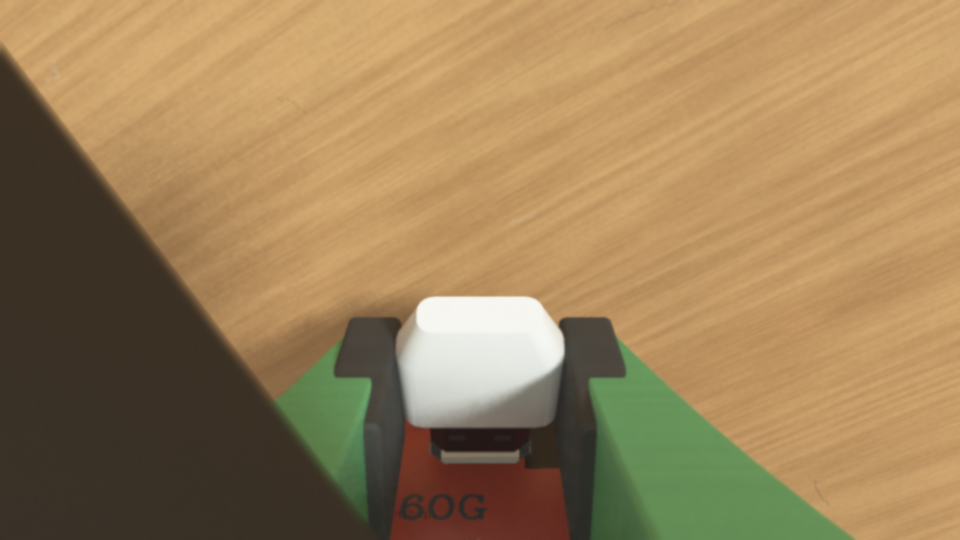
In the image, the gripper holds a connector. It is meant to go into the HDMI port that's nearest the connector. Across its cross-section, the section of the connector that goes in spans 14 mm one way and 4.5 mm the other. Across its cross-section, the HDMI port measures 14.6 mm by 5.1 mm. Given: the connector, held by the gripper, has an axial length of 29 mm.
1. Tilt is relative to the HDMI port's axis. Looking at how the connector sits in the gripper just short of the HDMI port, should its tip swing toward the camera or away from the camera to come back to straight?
Its tip should swing 16° toward the camera.
